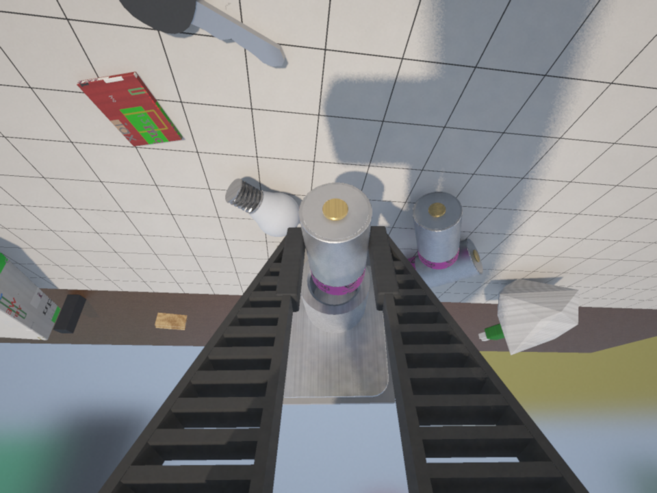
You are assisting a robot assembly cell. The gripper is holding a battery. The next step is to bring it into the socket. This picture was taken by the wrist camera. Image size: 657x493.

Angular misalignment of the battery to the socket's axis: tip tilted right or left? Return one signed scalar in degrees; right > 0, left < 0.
0

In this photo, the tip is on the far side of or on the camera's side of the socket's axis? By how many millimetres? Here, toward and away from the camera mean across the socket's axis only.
4.0 mm to the camera's side

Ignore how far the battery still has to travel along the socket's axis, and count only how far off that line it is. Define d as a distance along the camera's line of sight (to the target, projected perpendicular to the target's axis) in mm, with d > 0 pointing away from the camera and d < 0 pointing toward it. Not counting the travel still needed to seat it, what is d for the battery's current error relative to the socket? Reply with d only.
-4.0

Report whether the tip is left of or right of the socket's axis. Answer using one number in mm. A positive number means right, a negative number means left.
+2.1

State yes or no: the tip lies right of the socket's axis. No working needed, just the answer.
yes

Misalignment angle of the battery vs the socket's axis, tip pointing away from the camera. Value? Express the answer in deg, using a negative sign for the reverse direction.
0
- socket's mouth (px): (334, 279)
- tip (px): (338, 270)
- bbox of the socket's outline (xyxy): [309, 257, 358, 303]
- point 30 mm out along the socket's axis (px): (333, 254)
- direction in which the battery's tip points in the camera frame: [0.03, 0.50, 0.86]
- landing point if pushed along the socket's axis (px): (338, 286)
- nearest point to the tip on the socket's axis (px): (333, 262)
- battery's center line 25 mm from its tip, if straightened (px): (337, 244)
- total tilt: 0 deg
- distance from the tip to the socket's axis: 4.5 mm
